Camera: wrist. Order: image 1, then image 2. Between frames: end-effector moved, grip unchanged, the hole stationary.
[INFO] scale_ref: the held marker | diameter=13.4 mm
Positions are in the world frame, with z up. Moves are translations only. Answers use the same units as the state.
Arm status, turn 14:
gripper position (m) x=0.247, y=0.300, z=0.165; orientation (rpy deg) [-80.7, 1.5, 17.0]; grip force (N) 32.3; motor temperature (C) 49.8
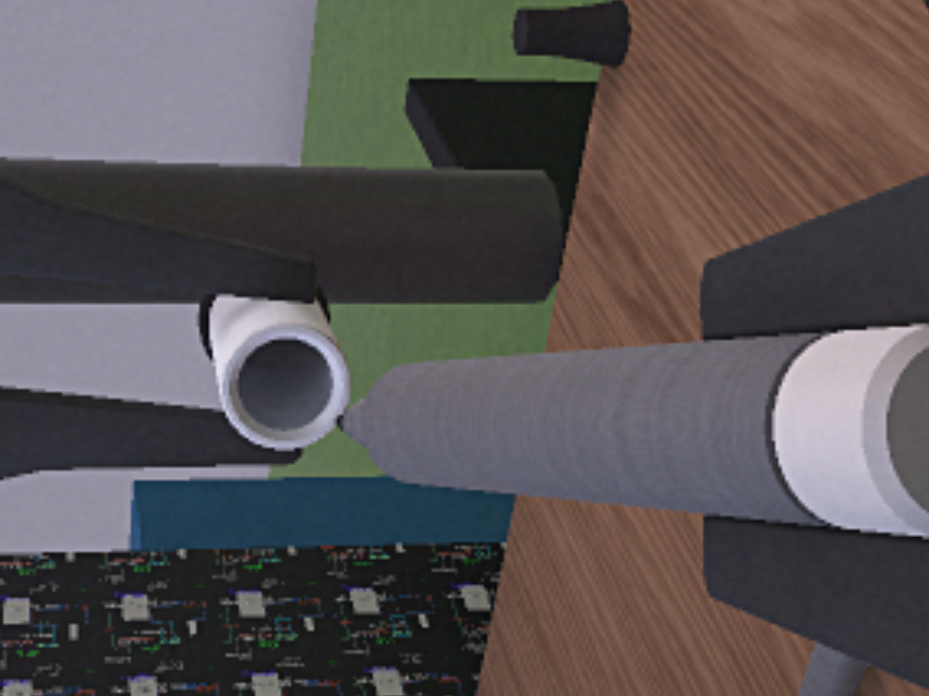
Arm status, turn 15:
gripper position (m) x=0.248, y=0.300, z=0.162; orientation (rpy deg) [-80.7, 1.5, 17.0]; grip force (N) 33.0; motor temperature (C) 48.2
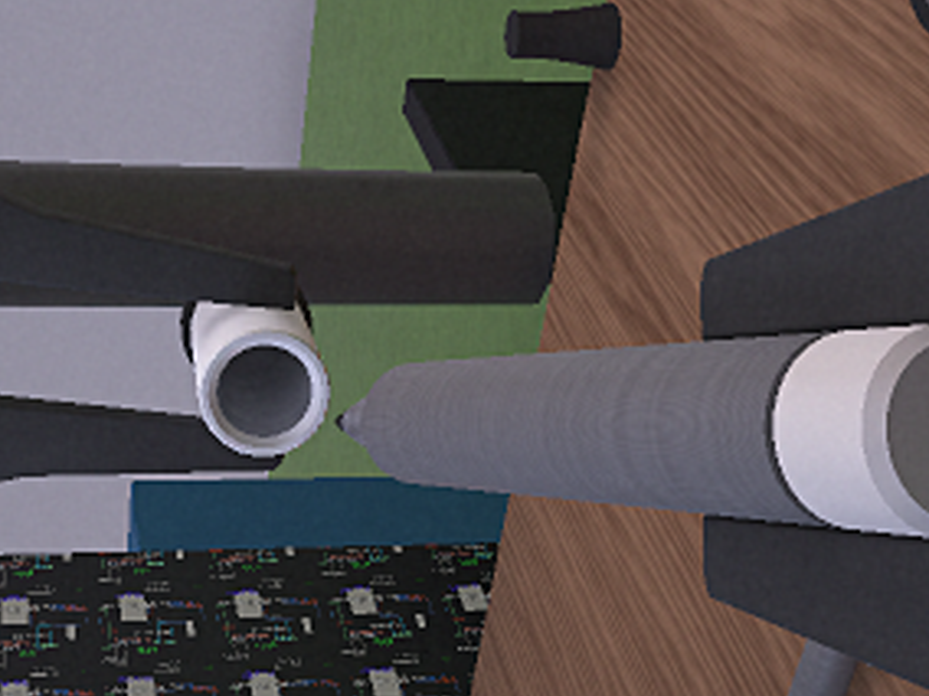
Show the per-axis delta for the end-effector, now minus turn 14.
x=0.001, y=0.000, z=-0.003
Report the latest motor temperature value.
48.2 C
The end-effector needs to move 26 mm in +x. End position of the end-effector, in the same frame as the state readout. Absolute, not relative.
x=0.274, y=0.300, z=0.162
